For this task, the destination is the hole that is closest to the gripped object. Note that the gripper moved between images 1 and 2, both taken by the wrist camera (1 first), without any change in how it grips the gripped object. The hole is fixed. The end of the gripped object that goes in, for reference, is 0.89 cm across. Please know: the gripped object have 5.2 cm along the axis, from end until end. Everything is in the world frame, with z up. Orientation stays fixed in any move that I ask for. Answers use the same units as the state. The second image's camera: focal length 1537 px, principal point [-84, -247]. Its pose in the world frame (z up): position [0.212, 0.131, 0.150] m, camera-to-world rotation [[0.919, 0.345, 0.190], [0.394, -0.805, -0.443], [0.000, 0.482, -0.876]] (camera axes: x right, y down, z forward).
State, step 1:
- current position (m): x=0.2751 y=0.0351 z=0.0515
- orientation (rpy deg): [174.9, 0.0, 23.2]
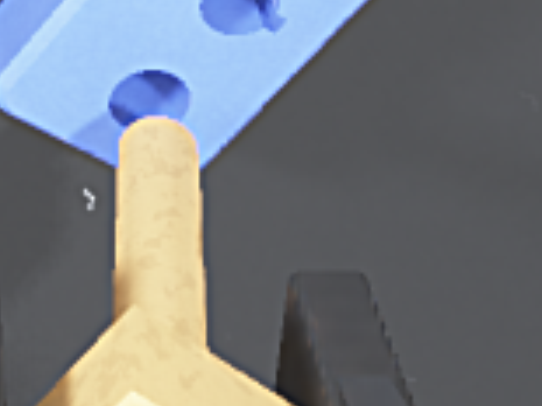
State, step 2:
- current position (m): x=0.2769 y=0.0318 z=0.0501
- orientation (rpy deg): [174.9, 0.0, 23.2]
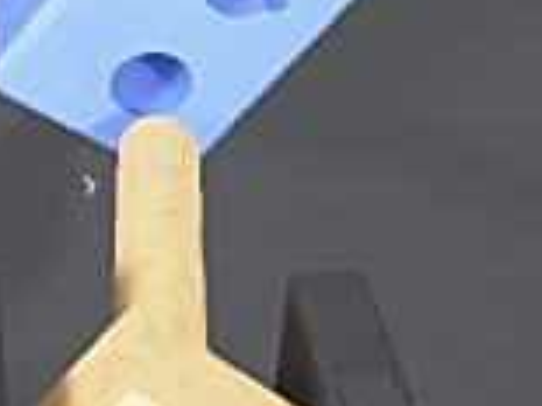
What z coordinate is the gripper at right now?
0.0501
